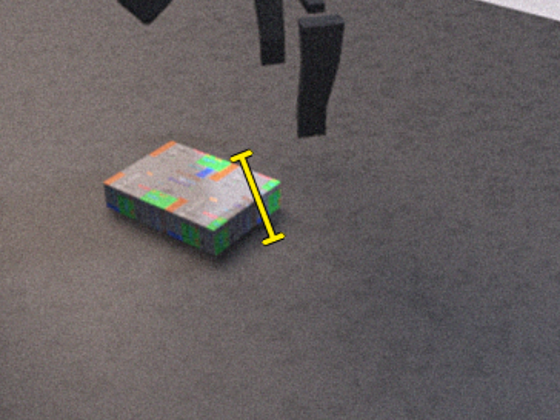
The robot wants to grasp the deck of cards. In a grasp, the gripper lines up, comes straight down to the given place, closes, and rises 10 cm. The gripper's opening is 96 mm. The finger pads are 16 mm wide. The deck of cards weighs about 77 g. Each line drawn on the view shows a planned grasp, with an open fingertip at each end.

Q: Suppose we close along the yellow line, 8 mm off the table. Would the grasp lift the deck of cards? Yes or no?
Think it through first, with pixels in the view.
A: Open fingertips: [241, 156] and [273, 239]
Way in: clear.
The fingers overlap it by 10 mm from their tips.
They meet a corner or a slope.
That's too steep for friction to hold.
Answer: No
